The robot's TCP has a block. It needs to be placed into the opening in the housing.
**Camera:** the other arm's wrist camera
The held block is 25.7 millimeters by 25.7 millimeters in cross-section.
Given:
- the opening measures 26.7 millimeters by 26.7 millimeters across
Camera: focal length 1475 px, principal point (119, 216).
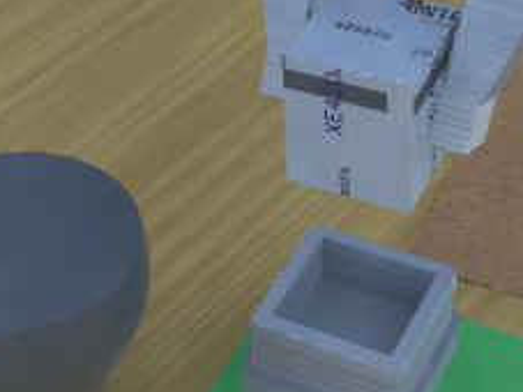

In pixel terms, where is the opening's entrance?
(355, 294)

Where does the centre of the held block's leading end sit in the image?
(372, 157)

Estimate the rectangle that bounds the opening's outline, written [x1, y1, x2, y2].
[271, 236, 437, 356]

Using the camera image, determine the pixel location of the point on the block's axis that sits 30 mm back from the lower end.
(374, 35)

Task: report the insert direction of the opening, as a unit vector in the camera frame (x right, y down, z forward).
[0.06, 0.74, 0.67]

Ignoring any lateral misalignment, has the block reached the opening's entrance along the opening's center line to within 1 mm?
no

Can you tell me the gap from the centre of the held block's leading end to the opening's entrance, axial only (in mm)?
32.9 mm

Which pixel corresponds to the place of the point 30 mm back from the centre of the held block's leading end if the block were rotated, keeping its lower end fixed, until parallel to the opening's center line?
(381, 34)

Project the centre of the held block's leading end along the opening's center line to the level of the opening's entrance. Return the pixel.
(363, 274)

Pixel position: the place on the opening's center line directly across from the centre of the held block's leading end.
(363, 176)

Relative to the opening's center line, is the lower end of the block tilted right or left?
right

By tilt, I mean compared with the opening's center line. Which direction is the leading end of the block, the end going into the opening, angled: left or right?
right

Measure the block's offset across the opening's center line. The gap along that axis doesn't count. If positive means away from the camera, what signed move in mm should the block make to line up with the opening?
-6.1 mm

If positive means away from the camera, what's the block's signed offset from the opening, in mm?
+6.1 mm

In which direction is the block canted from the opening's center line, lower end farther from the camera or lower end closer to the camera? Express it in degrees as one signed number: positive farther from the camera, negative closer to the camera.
1

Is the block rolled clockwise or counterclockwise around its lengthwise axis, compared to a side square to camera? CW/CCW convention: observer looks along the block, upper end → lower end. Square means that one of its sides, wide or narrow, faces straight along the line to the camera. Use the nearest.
clockwise

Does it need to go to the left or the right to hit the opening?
left

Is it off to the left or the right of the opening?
right
